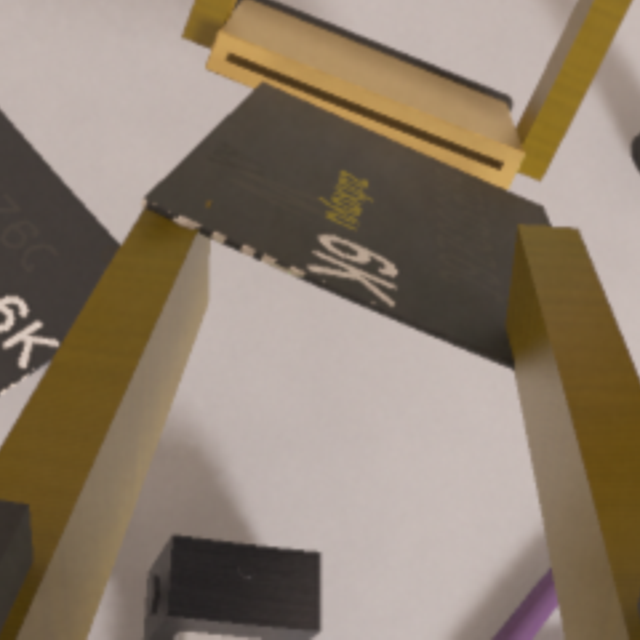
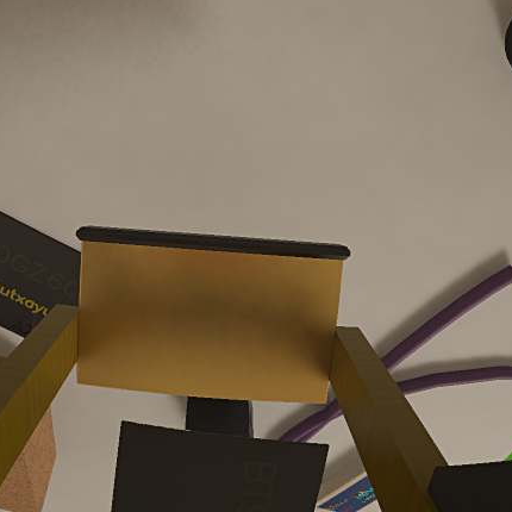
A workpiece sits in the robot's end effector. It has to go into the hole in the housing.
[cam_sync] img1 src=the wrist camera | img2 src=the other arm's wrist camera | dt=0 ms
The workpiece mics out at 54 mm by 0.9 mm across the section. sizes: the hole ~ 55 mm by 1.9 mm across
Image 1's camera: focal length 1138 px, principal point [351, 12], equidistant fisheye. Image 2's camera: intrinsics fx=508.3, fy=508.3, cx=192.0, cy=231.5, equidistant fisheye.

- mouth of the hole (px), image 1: [365, 112]
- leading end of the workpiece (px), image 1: [403, 146]
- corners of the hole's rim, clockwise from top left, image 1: [230, 52], [502, 161], [497, 170], [227, 61]
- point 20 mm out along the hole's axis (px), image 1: [362, 144]
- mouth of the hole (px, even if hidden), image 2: [201, 391]
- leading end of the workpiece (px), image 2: [227, 435]
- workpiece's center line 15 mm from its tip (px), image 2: [218, 486]
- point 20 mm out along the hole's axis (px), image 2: [195, 462]
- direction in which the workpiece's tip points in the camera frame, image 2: [0.14, -0.99, 0.03]
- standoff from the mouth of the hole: 12 mm
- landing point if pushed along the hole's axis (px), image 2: [231, 393]
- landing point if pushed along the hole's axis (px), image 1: [402, 128]

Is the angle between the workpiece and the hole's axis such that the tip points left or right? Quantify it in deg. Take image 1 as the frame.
2° right

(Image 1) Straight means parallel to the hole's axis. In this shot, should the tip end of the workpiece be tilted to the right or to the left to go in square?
It should be tilted to the left.

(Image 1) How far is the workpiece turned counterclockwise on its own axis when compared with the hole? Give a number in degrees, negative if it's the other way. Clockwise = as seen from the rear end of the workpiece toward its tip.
-1

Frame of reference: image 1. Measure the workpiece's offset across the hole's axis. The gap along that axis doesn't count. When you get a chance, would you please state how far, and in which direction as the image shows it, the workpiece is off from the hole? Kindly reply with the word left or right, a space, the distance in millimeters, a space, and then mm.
right 7 mm

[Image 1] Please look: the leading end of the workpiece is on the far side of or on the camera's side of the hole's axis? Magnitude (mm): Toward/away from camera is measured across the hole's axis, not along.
3 mm to the far side

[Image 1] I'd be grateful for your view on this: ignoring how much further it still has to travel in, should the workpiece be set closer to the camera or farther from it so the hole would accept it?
closer

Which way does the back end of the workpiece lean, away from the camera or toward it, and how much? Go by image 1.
Toward the camera, 6 degrees.

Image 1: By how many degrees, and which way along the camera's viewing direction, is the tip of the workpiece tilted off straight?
6° away from the camera

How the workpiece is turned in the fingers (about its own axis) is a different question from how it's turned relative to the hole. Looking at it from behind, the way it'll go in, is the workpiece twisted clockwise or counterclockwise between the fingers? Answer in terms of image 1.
clockwise
